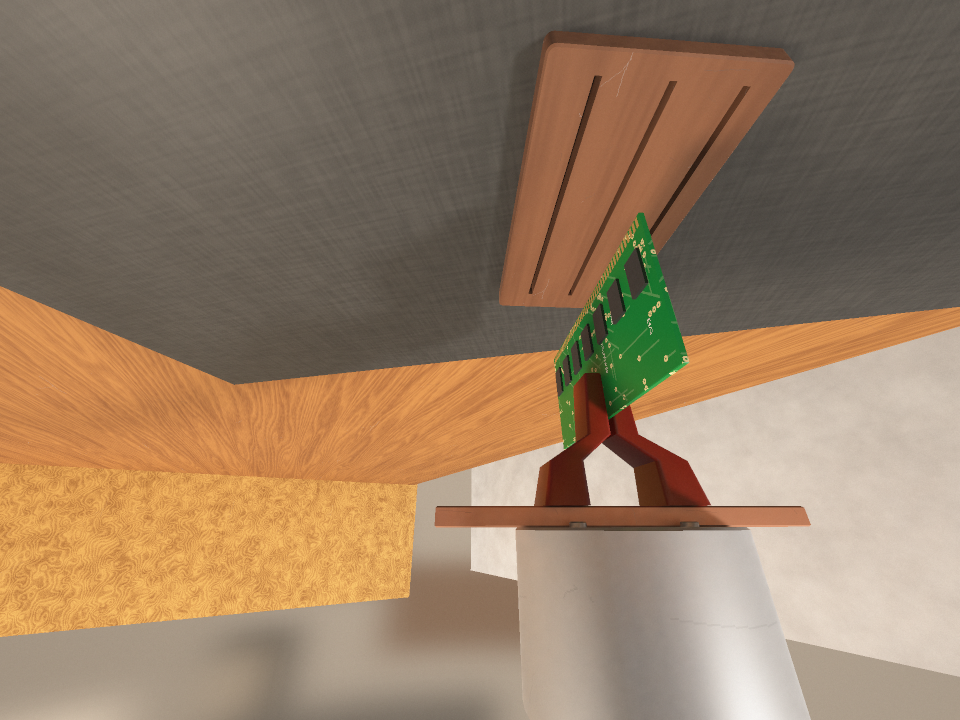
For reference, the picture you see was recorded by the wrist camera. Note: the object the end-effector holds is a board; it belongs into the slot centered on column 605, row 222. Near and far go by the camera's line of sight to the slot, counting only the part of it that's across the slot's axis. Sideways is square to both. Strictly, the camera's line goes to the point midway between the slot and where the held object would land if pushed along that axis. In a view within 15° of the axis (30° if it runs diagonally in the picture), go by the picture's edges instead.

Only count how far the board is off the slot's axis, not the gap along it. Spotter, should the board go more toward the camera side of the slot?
Yes
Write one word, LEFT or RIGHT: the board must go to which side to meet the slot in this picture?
RIGHT
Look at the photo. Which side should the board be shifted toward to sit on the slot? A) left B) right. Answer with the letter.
B
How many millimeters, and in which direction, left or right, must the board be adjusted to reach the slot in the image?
14.4 mm, right
